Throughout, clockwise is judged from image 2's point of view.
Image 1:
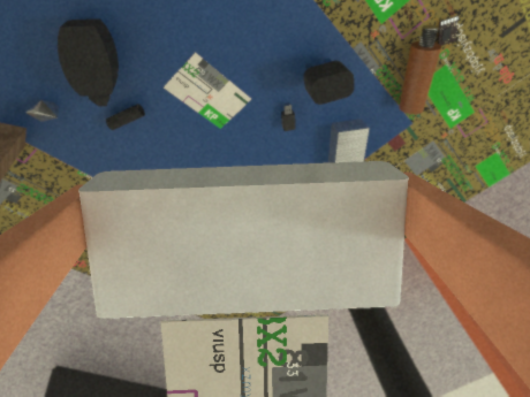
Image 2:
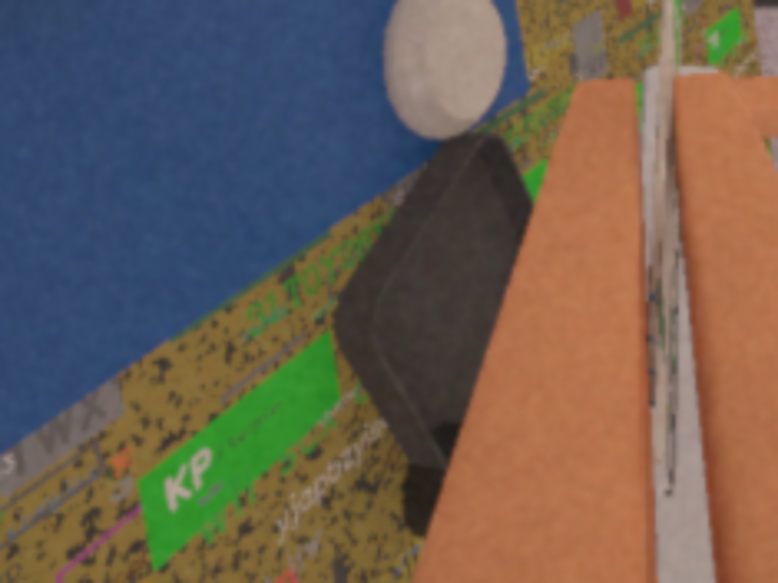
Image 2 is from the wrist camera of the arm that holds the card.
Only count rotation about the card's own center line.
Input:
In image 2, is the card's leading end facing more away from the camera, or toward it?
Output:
away

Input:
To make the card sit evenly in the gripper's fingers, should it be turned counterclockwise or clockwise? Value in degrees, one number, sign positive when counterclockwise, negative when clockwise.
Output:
6
